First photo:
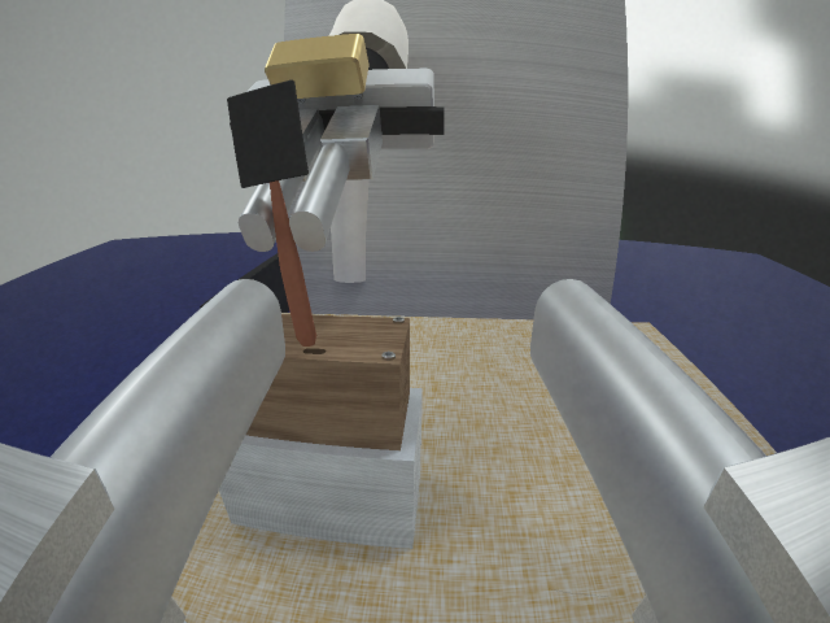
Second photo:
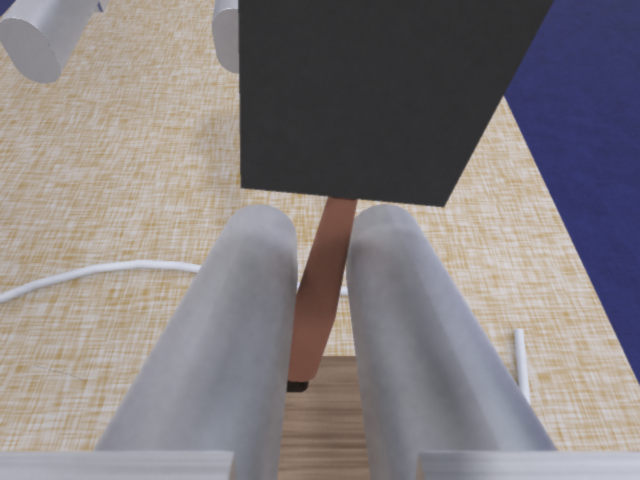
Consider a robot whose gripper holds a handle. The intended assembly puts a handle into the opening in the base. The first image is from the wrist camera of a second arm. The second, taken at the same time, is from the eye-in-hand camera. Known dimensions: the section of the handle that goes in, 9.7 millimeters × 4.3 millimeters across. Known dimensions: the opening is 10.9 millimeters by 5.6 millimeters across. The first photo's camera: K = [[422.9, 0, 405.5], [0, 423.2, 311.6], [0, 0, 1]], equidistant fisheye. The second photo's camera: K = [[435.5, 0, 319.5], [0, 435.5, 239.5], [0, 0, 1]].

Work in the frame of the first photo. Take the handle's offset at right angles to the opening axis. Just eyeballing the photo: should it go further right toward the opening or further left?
It should go further right.

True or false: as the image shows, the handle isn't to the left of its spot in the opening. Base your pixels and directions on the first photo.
False

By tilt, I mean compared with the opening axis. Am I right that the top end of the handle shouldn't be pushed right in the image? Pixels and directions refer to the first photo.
No

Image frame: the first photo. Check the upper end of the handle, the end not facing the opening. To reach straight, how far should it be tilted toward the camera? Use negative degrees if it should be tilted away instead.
2°

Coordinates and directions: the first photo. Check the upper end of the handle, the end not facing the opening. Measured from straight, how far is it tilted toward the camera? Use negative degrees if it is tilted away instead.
-2°

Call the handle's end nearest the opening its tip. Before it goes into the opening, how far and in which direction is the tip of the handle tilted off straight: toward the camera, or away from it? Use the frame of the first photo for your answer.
2° toward the camera
